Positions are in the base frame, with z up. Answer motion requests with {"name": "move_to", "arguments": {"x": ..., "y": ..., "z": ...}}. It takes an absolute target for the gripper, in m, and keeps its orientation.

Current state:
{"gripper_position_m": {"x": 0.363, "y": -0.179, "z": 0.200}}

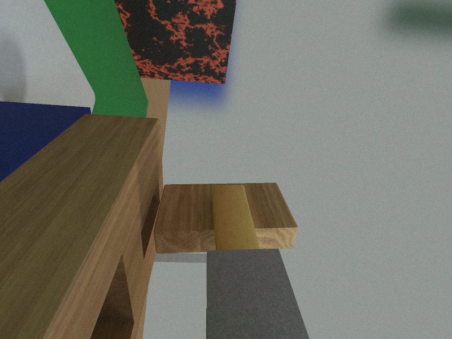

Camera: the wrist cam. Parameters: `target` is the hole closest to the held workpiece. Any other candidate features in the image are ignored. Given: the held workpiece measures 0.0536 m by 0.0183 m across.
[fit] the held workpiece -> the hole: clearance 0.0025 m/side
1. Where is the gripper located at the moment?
{"x": 0.363, "y": -0.179, "z": 0.200}
